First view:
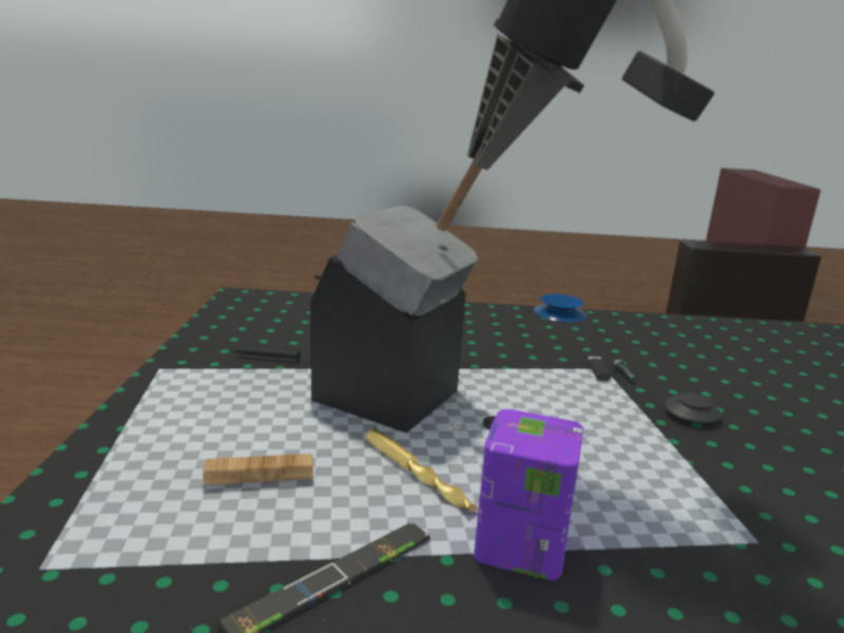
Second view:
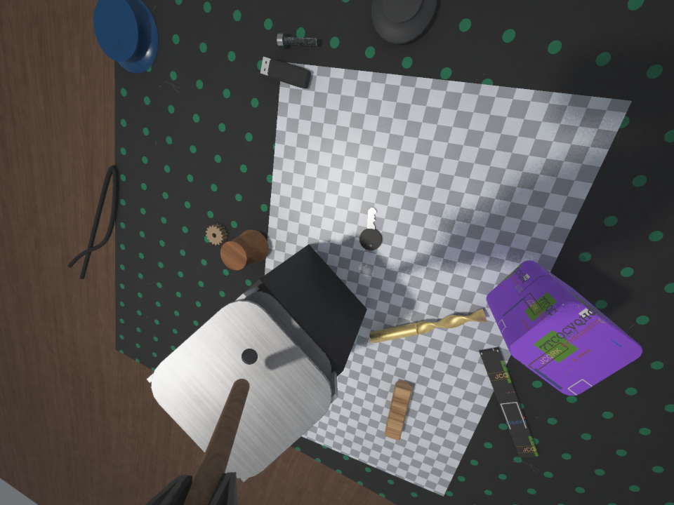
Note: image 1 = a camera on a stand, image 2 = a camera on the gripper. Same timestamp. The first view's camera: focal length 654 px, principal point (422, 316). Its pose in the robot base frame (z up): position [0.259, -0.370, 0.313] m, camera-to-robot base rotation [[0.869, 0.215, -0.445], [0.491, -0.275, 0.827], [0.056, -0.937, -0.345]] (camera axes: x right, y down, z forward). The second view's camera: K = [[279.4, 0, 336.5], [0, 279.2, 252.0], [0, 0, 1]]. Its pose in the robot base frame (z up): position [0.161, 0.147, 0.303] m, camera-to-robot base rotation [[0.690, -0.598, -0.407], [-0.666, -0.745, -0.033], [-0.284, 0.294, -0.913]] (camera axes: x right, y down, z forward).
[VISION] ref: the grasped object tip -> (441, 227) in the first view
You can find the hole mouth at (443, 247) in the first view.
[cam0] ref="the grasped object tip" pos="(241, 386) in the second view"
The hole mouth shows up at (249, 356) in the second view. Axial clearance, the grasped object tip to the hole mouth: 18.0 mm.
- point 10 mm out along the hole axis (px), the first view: (448, 238)
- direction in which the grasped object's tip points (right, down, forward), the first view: [-0.42, 0.68, 0.60]
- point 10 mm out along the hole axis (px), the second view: (244, 362)
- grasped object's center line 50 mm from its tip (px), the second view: (219, 449)
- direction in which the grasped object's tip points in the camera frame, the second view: [-0.16, -0.04, 0.99]
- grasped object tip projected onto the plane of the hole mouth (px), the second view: (249, 373)
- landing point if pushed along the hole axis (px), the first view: (432, 244)
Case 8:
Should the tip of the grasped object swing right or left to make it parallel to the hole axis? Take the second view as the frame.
right
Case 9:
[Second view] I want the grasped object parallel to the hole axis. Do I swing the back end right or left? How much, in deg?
left, 7.4 degrees
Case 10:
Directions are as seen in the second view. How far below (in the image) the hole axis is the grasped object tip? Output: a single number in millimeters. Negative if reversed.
10.8
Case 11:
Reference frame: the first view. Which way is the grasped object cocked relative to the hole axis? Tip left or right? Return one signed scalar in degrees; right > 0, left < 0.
-2.5
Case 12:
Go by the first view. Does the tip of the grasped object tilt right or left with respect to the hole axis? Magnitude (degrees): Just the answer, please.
left, 2.5 degrees
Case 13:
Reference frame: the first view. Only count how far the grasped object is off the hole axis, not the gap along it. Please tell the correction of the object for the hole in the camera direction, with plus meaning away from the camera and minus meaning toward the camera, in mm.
+5.3 mm
